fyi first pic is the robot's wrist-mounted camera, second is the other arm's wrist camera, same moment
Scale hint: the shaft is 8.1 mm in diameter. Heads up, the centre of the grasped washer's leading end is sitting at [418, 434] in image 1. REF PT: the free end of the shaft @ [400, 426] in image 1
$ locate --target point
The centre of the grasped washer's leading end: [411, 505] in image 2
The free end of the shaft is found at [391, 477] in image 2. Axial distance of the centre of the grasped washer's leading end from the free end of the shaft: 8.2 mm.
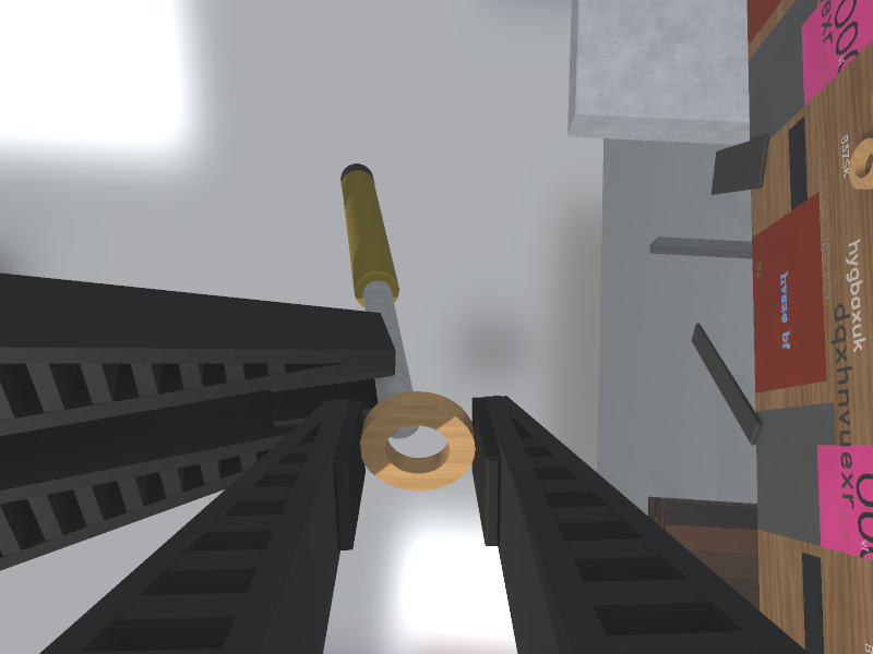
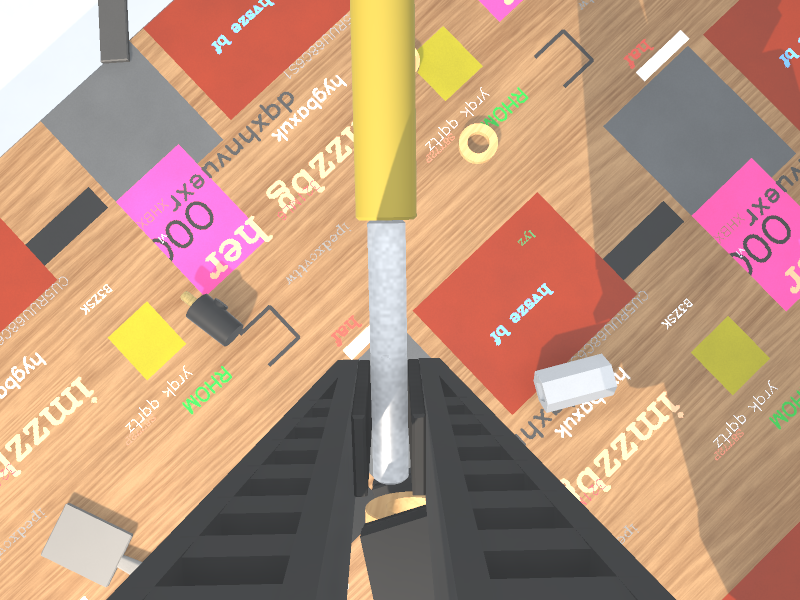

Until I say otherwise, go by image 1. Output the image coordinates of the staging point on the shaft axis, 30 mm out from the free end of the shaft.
[421, 542]
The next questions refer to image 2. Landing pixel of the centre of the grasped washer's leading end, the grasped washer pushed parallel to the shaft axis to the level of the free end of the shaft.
[411, 472]
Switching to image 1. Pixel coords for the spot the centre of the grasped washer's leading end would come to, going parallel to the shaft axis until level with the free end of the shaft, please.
[412, 408]
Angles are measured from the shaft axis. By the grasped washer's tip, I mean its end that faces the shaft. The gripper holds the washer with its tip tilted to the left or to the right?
The tip is tilted to the right.
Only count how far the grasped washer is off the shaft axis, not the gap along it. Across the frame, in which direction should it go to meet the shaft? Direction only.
left
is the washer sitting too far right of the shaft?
yes
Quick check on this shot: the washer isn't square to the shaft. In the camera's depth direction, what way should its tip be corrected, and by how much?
Toward the camera, 2°
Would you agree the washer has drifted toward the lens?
Yes
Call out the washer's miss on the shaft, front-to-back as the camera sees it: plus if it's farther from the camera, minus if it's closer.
-4.3 mm
